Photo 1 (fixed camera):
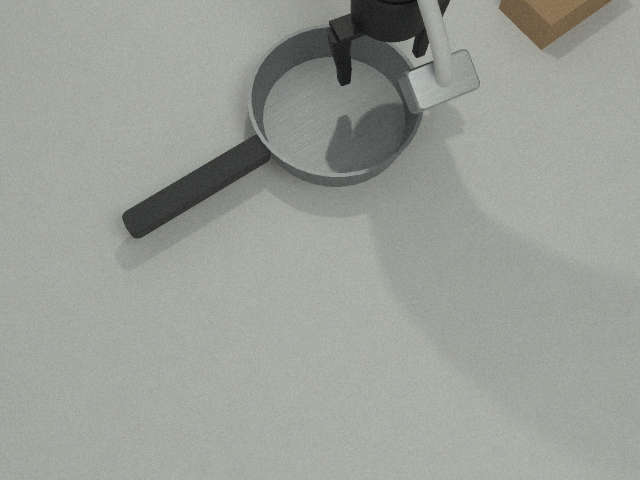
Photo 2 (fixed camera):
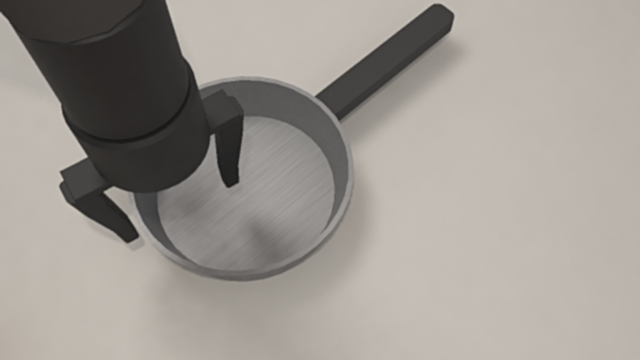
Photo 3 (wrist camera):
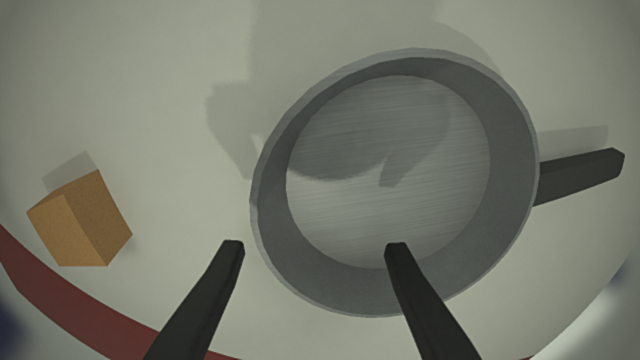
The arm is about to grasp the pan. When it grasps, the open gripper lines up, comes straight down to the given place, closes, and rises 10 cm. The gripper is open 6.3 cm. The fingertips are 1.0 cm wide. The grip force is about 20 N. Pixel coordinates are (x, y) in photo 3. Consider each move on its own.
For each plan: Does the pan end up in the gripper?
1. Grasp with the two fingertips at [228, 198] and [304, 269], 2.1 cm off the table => No.
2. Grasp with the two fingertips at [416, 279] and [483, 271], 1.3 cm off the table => No.
